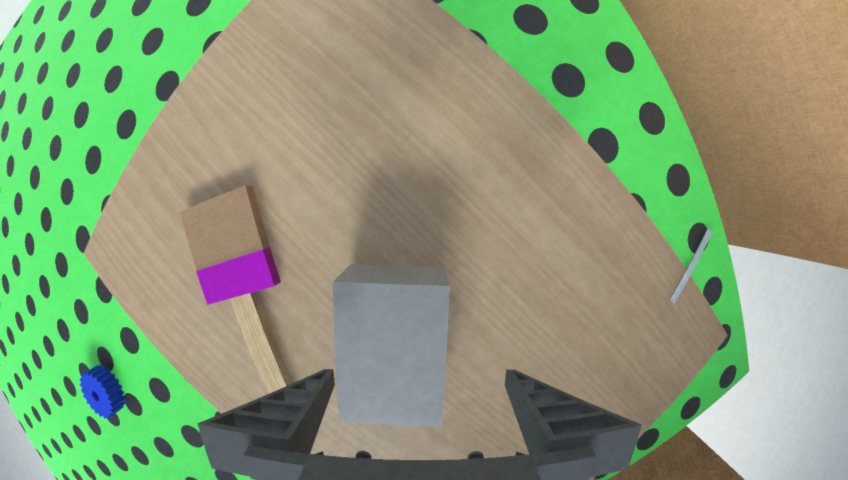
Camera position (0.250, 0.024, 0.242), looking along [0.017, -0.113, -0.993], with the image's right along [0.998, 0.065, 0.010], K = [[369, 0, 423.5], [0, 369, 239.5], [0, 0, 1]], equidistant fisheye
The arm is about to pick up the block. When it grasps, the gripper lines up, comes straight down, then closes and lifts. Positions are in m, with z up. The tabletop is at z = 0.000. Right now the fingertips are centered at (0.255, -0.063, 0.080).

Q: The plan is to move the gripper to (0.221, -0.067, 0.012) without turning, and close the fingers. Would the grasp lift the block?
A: No

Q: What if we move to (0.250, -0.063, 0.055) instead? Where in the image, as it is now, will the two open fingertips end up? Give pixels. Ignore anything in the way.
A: (335, 356) and (488, 357)

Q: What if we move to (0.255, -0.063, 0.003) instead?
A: (358, 325) and (481, 326)
